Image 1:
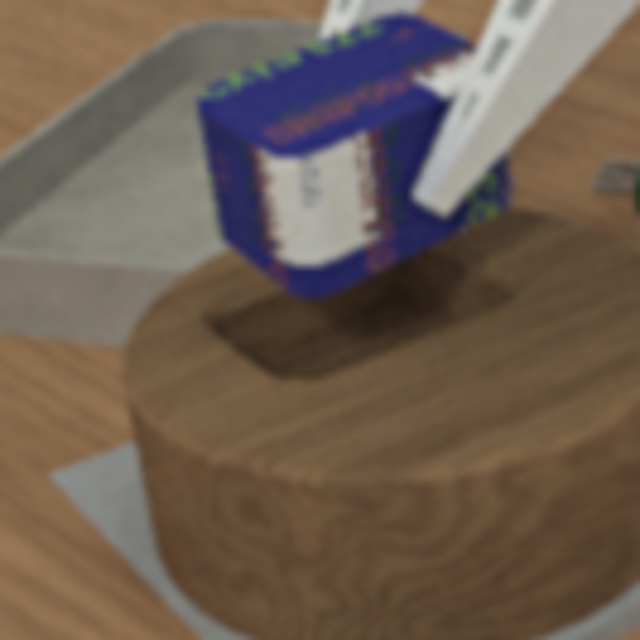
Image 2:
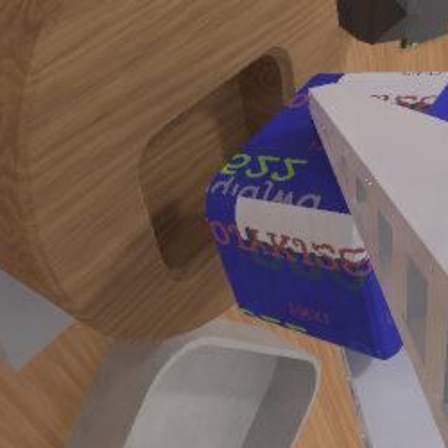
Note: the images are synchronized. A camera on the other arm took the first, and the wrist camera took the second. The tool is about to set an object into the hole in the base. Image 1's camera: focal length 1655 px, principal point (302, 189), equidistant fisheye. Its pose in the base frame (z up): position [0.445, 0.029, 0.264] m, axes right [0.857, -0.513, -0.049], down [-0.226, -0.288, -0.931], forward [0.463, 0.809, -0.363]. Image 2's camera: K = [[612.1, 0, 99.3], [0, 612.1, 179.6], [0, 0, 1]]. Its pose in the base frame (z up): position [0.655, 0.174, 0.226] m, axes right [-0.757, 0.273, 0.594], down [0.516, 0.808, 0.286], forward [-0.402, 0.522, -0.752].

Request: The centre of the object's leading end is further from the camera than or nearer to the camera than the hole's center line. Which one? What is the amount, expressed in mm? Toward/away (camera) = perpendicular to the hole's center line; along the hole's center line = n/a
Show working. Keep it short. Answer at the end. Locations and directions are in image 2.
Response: Image 2: leading end at (282, 190), hole at (230, 163)
Image 1: leading end at (366, 218), hole at (362, 301)
Let g be the gap along the axis, d the offset away from image 2's camera, and s the offset downward in image 2
s ≈ 2.3 mm
In image 2 it looks 10.9 mm out along the axis: 0.82 g + 0.58 d - 0.01 s = 10.9
In image 1 it looks 2.2 mm across the axis (right is positive): -0.98 d + 0.21 s = 2.2
Solving: g = 14.6 mm, d = -1.8 mm
=> nearer, 1.8 mm
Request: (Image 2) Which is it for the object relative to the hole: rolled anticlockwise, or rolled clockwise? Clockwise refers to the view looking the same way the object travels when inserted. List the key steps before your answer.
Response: Across its leading end, its midline runs from (264, 126) to (299, 247)
Matched to the hole, that would run from (266, 125) to (298, 248)
So it's rolled about 2° anticlockwise
=> anticlockwise
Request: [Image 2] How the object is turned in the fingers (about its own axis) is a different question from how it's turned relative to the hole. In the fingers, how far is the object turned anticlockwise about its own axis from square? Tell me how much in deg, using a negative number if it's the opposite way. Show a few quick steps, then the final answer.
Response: Across its leading end, its midline runs from (264, 126) to (299, 247)
Square in the fingers, that would run from (267, 123) to (296, 250)
So it's rolled about 4° anticlockwise
=> 4
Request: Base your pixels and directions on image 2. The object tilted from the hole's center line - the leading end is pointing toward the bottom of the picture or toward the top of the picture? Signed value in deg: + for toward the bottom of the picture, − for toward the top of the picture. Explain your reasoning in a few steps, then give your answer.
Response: Leading end at (282, 190)
10 mm back along its center line: (331, 197)
If it were straight, that would be at (330, 204)
The difference has a component of 7.3 px toward the top of the picture
At about 5.56 px/mm, that's 7.3 / 5.56 = 1.3 mm
Its tail end leans asin(1.3 / 10) = 7° that way, so its leading end points toward the bottom of the picture
=> 7
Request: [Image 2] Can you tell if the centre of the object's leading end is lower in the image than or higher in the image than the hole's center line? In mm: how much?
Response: lower, 2.3 mm
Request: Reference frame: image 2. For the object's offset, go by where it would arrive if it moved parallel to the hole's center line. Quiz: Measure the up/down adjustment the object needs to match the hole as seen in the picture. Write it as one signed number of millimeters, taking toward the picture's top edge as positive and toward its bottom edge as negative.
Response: +2.3 mm
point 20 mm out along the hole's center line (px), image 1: (350, 194)
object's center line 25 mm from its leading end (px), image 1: (350, 86)
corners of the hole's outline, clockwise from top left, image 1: (200, 312), (418, 231), (526, 289), (295, 383)
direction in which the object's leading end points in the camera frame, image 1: [0.12, 0.85, 0.51]
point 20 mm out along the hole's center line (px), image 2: (316, 187)
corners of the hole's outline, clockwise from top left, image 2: (138, 156), (284, 45), (299, 168), (175, 284)
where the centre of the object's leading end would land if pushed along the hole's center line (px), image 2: (223, 172)
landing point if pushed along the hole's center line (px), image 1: (374, 294)
